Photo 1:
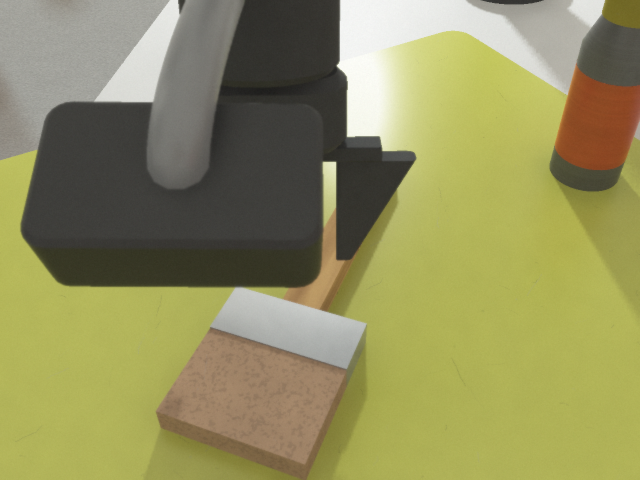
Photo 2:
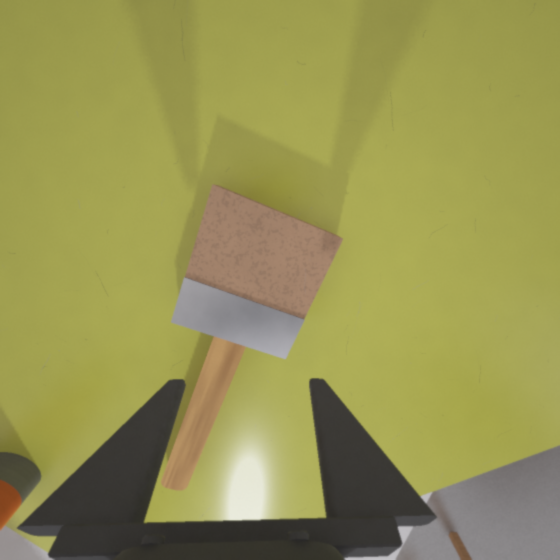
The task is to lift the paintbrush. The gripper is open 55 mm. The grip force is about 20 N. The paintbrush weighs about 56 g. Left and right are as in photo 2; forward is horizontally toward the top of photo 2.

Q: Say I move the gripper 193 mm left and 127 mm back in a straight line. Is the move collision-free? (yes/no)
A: no
